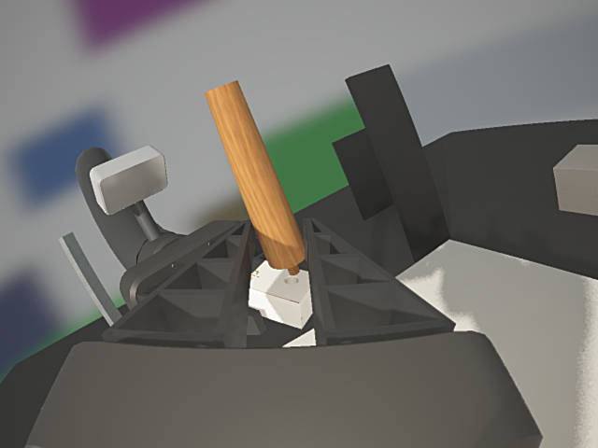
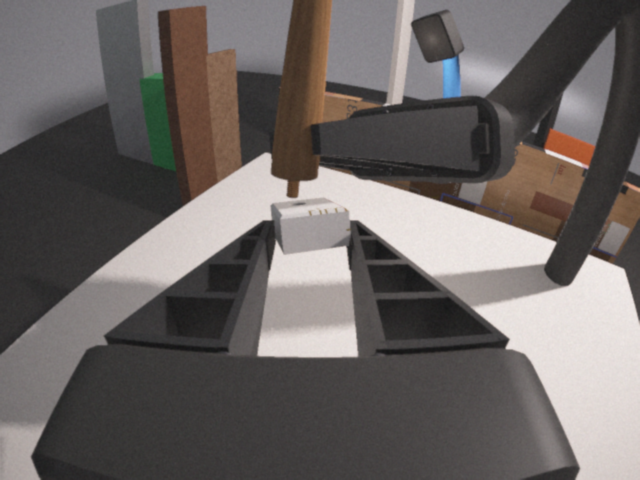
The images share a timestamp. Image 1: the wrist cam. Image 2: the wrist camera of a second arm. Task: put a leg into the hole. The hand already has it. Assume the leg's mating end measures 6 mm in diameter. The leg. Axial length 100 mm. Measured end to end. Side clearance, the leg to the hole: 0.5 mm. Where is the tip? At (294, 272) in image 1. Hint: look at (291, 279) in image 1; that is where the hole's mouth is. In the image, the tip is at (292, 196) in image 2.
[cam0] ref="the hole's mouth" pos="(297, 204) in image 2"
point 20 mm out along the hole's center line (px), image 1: (289, 247)
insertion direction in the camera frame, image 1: [0.04, 0.89, 0.46]
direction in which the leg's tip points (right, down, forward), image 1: [0.31, 0.84, 0.44]
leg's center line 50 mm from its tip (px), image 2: (302, 86)
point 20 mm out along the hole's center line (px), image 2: (294, 160)
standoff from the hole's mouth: 3.7 mm
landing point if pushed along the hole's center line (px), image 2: (292, 204)
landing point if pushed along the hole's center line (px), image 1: (295, 278)
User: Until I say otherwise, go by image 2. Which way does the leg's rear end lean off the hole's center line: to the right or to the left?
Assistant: right
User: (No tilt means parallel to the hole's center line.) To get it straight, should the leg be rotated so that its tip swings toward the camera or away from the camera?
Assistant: Toward the camera
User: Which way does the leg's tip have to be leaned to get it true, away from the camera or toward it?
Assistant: Toward
